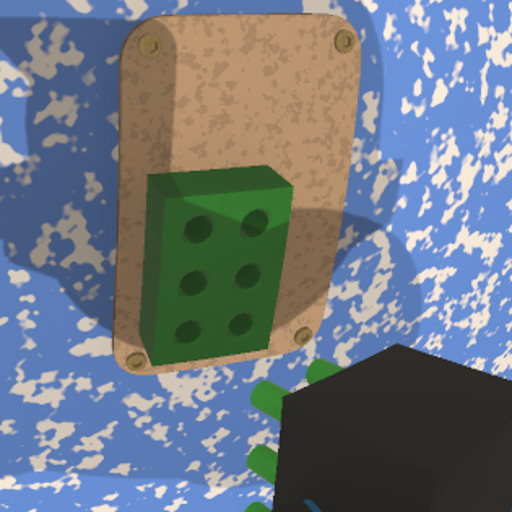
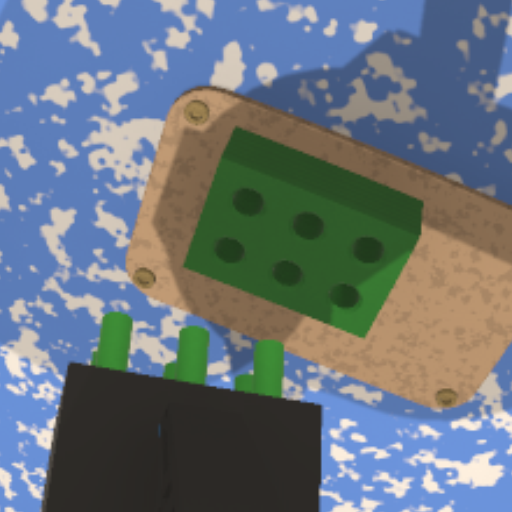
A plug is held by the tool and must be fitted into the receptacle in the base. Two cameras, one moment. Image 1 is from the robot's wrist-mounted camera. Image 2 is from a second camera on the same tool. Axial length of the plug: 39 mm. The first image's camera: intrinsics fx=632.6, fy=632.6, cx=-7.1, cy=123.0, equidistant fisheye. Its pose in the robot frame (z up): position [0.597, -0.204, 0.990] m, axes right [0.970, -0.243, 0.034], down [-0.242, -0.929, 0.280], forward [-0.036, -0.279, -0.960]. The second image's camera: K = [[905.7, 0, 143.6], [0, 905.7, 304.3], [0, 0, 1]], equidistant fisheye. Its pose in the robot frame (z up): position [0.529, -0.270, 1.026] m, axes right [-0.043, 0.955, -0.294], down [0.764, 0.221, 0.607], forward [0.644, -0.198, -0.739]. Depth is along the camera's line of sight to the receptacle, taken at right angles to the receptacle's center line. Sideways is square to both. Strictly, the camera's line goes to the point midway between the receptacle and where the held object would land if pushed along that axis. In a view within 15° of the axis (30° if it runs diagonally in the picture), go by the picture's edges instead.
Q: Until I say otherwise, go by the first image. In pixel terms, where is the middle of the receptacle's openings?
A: x=222, y=281
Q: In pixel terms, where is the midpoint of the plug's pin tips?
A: x=284, y=444
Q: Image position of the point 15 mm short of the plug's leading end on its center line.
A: x=346, y=481
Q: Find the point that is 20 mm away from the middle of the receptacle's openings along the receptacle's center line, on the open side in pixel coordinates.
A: x=260, y=337
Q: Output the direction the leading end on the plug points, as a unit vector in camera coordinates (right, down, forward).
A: [-0.29, -0.01, 0.96]
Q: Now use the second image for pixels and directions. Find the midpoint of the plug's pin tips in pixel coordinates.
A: x=186, y=351
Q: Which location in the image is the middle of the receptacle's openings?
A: x=296, y=252
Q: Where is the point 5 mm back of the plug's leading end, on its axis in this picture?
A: x=183, y=379
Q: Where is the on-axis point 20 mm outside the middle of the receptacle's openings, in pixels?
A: x=277, y=318
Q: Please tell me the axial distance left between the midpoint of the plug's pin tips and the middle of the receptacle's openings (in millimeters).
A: 35 mm
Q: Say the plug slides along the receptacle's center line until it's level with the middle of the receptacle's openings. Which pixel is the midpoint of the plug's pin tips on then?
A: x=234, y=231
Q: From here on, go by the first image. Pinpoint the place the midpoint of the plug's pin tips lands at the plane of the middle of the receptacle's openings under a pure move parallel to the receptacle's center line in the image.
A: x=219, y=331
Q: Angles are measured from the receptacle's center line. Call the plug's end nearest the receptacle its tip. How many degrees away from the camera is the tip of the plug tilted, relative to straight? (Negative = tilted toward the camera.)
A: 3.9°
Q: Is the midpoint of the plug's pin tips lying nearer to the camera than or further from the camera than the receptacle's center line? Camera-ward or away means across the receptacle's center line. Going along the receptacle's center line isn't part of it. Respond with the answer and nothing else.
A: further
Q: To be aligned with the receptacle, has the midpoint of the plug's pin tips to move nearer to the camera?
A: yes
